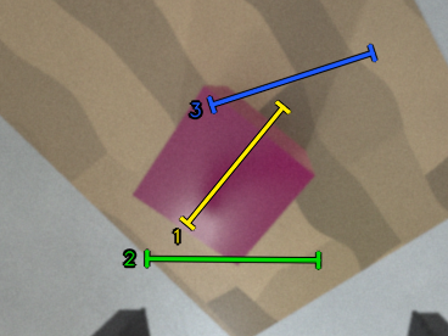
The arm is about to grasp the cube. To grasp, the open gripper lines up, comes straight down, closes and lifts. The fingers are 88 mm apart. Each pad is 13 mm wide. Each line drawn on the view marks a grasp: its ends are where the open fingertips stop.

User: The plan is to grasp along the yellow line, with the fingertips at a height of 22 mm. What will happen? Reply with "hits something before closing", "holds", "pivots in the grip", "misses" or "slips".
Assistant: holds
